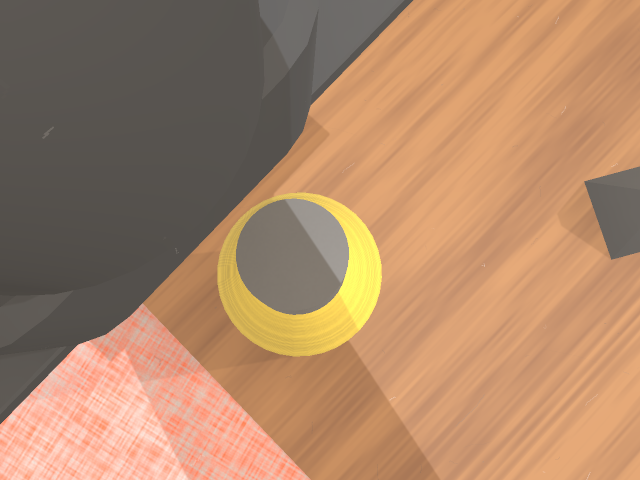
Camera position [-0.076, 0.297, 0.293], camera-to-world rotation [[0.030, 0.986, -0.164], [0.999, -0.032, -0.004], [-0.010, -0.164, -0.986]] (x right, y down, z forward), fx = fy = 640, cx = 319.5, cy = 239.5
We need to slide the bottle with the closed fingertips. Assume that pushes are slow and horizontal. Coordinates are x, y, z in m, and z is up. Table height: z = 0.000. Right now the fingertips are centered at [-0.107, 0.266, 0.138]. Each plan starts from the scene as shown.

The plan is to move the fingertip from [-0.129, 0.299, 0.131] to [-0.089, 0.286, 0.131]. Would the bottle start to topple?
Yes

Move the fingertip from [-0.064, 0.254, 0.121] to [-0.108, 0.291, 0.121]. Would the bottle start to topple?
Yes
